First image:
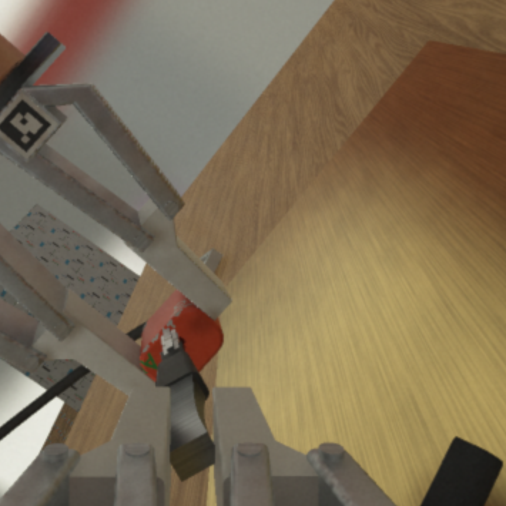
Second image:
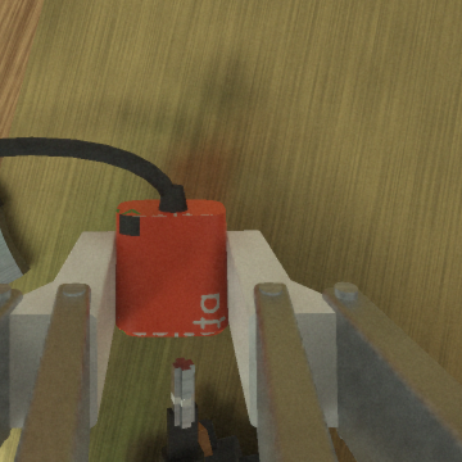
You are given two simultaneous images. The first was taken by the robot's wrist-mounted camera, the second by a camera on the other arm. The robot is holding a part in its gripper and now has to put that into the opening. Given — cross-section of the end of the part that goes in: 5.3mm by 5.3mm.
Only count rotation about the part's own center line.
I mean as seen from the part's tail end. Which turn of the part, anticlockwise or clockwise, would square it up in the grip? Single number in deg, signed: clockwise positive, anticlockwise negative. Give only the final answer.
27
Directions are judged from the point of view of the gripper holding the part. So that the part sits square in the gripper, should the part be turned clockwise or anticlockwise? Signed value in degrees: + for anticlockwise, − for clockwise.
-27
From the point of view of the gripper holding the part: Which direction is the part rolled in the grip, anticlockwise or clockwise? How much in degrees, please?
Anticlockwise, 27°
